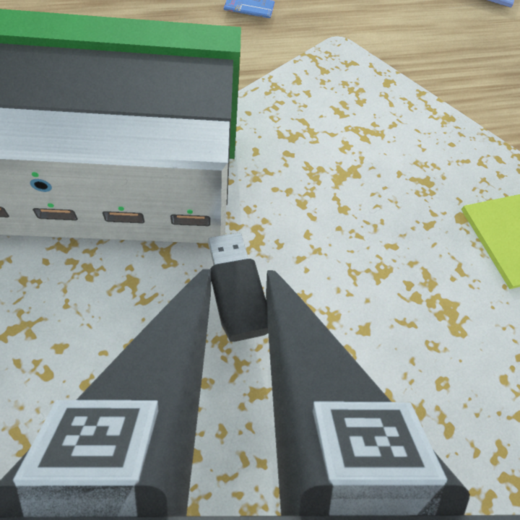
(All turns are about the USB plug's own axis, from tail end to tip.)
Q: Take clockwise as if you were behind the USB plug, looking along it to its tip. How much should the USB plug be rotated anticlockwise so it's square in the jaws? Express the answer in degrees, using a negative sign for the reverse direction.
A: 3
